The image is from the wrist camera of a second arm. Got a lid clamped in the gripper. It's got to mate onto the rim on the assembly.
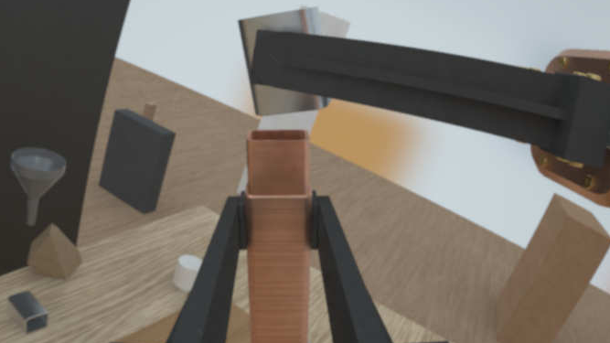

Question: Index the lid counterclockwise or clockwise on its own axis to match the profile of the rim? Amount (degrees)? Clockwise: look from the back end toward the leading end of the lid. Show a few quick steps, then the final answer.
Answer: Across its leading end, its midline runs from (260, 110) to (330, 102)
Matched to the rim, that would run from (258, 112) to (330, 100)
So it's rolled about 14° clockwise
So: Counterclockwise, 14°
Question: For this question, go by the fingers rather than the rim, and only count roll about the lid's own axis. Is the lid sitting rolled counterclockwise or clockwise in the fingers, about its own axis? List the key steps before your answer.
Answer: Across its leading end, its midline runs from (260, 110) to (330, 102)
Square in the fingers, that would run from (258, 112) to (330, 100)
So it's rolled about 15° clockwise
So: Clockwise
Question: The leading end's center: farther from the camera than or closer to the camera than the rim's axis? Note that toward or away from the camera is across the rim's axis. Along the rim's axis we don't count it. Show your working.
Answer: Leading end at (294, 106), rim at (278, 134)
Gap along the axis ≈ 8.1 mm
Pushed straight on, it lands at (294, 129)
Its miss has a component of 5.1 px farther from the camera
Scale that way ≈ 0.75 px/mm
Offset = 5.1 / 0.75 = 6.8 mm
So: Farther
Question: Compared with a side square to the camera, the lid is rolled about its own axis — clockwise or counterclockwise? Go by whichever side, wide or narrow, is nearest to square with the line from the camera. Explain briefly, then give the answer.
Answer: Across its leading end, its midline runs from (260, 110) to (330, 102)
Square to the camera, that would run from (258, 112) to (330, 100)
So it's rolled about 14° clockwise
So: Clockwise
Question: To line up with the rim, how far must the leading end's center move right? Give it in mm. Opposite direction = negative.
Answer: -5.5
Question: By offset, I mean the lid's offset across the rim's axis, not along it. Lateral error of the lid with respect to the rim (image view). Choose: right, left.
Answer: Right
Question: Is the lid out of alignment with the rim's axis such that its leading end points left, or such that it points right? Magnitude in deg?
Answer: Right, 9°
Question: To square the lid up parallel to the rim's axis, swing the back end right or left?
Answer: Right
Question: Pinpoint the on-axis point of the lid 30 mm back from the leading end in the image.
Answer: (279, 18)
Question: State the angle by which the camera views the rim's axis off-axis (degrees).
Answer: 75°
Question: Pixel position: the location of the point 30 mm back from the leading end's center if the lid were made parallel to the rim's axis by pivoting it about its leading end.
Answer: (294, 16)
